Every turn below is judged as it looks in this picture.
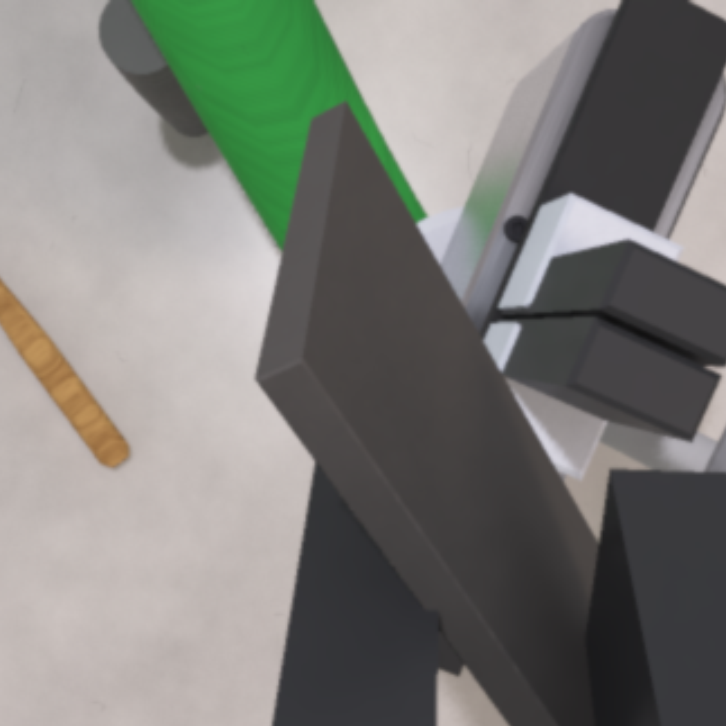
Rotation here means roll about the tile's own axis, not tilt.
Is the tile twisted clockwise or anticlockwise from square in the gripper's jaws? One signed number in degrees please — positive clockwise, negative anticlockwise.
-29
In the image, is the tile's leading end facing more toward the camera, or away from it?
away
